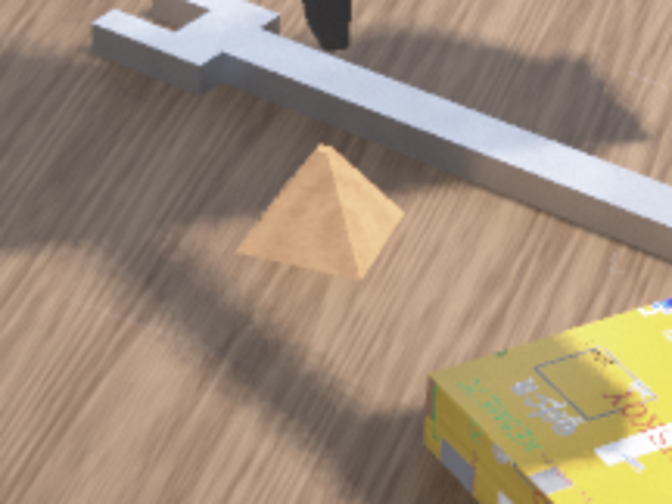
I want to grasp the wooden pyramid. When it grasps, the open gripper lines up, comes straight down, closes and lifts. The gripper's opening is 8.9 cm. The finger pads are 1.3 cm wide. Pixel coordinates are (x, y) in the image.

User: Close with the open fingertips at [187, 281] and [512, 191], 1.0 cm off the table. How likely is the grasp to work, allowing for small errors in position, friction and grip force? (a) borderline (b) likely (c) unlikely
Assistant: c
